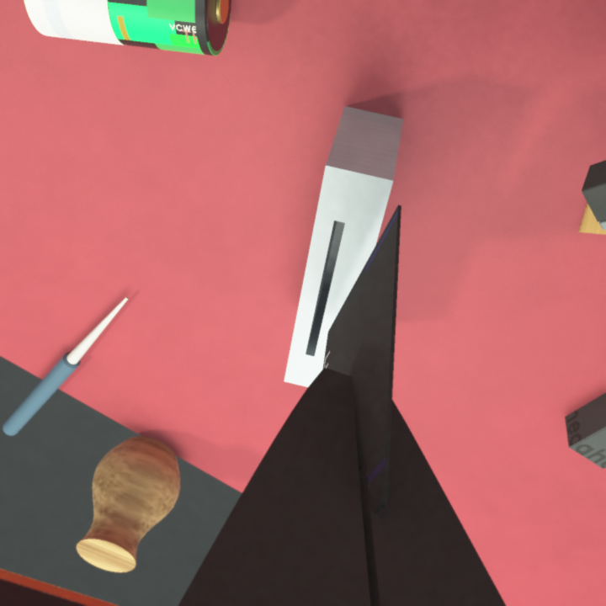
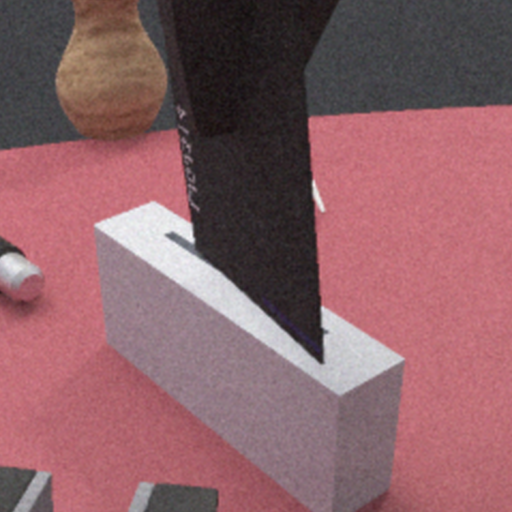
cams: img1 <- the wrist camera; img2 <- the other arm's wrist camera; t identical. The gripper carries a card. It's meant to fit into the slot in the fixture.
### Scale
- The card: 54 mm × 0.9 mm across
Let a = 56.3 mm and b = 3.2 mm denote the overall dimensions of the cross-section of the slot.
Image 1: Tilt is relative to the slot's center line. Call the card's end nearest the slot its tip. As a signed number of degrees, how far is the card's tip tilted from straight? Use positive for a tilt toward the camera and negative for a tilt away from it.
+4°

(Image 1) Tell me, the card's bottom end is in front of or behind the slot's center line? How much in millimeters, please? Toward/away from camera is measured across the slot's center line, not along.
In front, 16.3 mm

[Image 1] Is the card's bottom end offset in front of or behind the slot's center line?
In front

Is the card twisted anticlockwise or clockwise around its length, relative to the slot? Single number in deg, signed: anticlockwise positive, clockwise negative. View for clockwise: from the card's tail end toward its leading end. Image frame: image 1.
-11

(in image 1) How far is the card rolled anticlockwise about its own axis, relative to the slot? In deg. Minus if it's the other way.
-11

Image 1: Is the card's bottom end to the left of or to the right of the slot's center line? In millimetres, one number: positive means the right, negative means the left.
9.7

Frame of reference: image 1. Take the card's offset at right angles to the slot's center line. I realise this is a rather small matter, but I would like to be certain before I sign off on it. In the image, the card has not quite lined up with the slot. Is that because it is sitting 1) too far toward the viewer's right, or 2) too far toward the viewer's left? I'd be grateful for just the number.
1

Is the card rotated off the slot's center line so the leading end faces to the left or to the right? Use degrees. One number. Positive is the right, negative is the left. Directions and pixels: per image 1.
-4

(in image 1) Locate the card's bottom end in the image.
(361, 274)

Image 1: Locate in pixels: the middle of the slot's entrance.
(323, 294)

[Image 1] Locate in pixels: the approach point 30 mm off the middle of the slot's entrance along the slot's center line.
(306, 362)

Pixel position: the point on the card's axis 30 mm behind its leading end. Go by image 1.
(353, 352)

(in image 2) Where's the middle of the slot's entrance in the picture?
(240, 279)

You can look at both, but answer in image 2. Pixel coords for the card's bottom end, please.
(254, 301)

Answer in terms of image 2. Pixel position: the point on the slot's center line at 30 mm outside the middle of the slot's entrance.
(238, 160)

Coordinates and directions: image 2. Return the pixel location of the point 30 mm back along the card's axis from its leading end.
(239, 172)

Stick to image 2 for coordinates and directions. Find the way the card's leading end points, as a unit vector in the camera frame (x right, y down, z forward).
[0.10, 0.76, 0.64]

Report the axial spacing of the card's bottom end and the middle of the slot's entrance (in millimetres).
6.4 mm

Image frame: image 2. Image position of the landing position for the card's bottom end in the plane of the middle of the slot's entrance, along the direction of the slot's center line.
(254, 326)

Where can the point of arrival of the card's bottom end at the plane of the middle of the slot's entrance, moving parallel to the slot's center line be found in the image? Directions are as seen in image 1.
(363, 260)
